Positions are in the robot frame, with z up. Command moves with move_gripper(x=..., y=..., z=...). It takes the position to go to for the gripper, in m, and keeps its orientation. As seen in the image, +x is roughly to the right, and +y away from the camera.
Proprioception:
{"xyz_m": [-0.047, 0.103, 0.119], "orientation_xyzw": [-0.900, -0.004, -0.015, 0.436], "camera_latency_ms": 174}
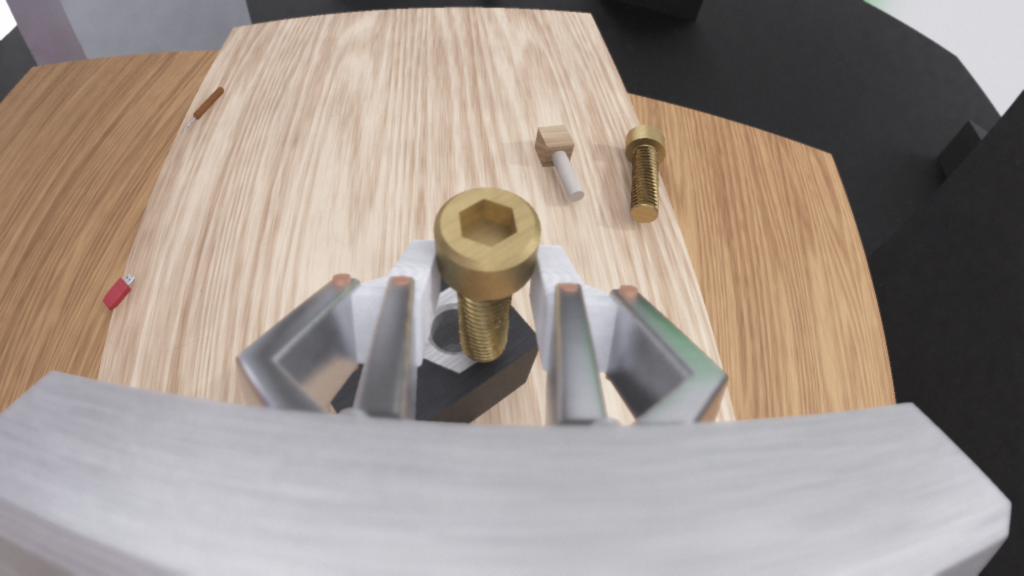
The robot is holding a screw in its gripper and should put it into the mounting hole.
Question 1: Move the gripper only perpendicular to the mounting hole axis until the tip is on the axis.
move_gripper(x=-0.060, y=0.112, z=0.119)
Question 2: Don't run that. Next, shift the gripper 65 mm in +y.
move_gripper(x=-0.047, y=0.168, z=0.119)
